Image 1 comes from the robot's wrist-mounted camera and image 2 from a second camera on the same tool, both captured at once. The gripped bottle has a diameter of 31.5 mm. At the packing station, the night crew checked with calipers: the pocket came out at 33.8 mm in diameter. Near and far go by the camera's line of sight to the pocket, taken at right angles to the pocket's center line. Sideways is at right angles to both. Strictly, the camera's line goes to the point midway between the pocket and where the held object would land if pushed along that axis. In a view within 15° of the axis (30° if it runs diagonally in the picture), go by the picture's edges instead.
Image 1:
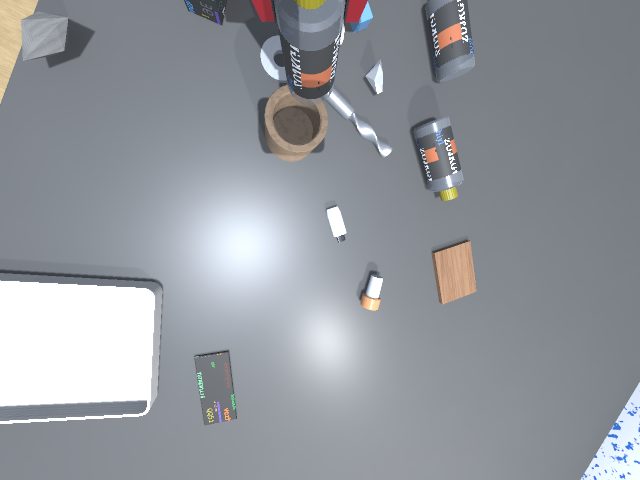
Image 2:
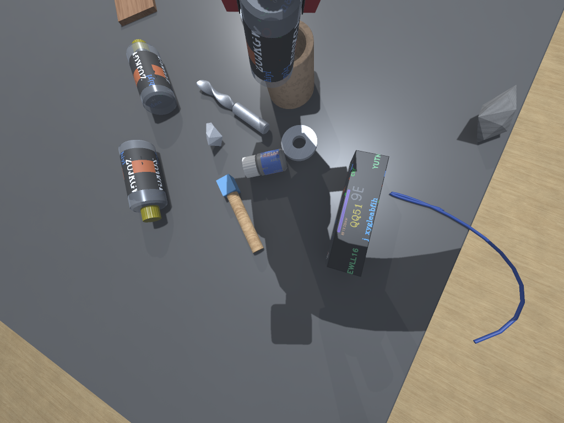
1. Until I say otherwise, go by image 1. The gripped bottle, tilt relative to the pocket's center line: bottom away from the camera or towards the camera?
towards

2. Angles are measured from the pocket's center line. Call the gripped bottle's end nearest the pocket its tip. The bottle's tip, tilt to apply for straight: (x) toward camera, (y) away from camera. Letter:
y

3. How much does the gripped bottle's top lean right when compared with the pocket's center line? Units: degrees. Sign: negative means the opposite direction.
-13

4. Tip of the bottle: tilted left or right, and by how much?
Right by 13°

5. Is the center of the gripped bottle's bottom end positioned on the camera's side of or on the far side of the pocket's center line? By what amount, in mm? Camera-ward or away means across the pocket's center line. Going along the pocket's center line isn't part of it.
23.9 mm to the far side

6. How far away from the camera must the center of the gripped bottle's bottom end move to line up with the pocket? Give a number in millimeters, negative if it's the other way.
-23.9
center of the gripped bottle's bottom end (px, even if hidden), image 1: (310, 83)
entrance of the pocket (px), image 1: (297, 118)
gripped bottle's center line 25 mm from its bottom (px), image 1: (310, 57)
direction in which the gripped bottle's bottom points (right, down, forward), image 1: [-0.03, -0.03, 1.00]
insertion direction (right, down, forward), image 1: [-0.21, -0.17, 0.96]
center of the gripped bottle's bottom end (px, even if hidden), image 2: (271, 68)
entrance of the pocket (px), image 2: (284, 43)
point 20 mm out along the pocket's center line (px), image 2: (280, 18)
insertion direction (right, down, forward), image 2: [0.15, 0.12, 0.98]
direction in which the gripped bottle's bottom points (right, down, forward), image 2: [-0.03, -0.03, 1.00]
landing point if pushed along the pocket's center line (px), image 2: (272, 71)
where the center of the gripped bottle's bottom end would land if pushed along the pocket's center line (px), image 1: (309, 85)

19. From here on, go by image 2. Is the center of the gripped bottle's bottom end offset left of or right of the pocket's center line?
left
